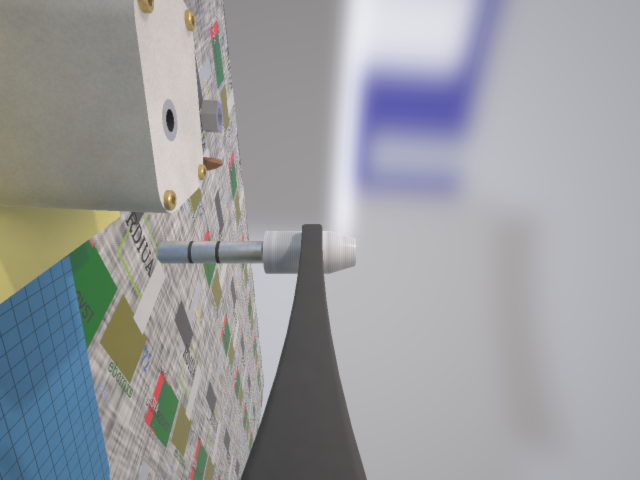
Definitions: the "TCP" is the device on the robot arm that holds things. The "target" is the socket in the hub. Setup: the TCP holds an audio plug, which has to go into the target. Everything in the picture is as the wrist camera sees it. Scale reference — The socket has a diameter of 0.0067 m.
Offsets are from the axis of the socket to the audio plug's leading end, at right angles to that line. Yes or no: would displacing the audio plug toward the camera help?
No

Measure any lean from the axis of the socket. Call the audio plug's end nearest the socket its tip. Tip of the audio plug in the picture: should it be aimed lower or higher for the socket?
higher

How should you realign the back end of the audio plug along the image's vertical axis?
Tilt it down

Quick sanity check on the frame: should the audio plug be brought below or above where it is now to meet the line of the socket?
Above

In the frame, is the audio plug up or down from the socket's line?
It's down from the line in the frame.

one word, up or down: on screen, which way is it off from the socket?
down

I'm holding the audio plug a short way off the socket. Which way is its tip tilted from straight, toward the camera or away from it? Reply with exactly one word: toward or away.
away

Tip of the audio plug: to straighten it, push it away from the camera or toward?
Toward

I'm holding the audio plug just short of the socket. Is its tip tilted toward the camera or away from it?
Away from the camera.
